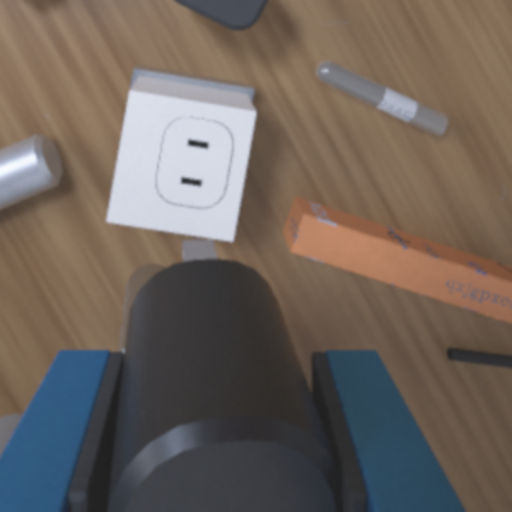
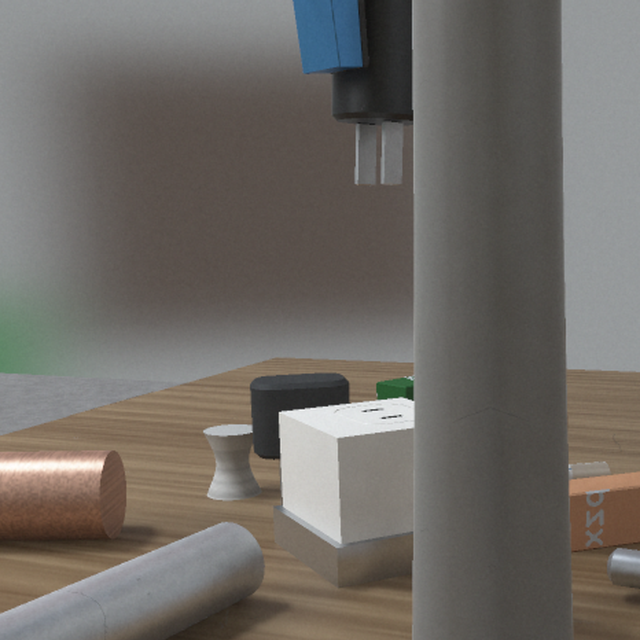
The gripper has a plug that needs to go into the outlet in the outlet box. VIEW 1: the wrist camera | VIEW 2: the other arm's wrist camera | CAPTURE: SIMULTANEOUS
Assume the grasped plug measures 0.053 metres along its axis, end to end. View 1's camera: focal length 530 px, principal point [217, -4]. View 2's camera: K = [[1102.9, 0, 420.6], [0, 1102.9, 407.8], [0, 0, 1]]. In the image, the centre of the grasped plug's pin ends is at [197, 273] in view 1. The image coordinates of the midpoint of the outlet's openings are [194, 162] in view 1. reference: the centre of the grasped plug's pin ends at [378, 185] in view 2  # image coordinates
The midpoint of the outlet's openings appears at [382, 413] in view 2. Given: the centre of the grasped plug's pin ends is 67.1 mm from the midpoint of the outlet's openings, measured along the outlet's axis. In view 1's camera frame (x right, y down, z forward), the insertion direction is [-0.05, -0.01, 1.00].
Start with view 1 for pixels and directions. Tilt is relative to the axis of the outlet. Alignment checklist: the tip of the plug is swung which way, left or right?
left
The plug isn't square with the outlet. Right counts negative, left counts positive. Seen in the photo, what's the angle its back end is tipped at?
-3.0°
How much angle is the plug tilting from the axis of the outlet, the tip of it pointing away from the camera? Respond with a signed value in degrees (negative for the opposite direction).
-0.7
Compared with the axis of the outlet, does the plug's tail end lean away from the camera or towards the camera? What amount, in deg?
0.7 deg away
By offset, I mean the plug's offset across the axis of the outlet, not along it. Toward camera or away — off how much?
0.9 mm away from the camera.
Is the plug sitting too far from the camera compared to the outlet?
Yes
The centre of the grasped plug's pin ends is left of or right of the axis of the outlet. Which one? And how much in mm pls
0.2 mm right
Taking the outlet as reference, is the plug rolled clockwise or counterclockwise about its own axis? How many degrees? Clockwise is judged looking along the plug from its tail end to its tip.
10.1 deg counterclockwise
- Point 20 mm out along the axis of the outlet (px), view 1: [195, 184]
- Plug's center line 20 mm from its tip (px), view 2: [379, 113]
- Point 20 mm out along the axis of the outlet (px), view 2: [380, 347]
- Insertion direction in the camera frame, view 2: [0.02, 0.98, 0.19]
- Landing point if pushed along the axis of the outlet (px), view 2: [384, 413]
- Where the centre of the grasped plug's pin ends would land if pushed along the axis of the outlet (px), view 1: [195, 165]
